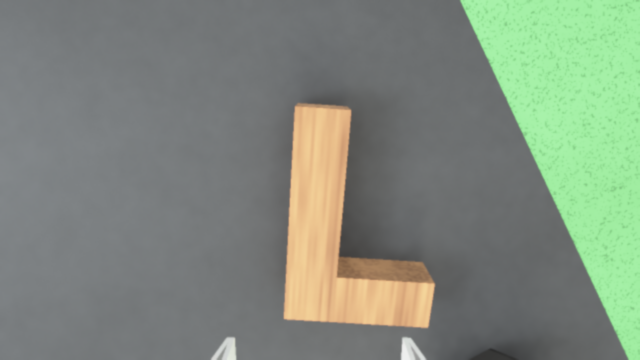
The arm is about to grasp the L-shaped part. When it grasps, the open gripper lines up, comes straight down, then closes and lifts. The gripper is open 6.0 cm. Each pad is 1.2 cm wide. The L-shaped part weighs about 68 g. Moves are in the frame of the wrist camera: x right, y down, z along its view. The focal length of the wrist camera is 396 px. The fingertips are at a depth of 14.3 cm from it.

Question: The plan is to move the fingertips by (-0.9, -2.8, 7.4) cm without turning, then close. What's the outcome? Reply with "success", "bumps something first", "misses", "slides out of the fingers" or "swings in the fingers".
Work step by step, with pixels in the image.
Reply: Open fingertips: (248, 242) and (357, 242)
Their height above the table: 1.4 cm
Way in: clear.
The fingers overlap it by 1.2 cm from their tips.
Width at the pads: 2.6 cm
Once gripped, the pads press on it head-on.
Weight: about 68 g
Center of mass: (336, 238), 1.3 cm horizontally from the middle of where it's gripped
The pads can hold that.
Answer: success

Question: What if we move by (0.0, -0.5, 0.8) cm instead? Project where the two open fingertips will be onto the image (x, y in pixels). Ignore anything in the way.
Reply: (239, 330) and (397, 331)

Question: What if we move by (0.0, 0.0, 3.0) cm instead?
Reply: (250, 322) and (387, 323)
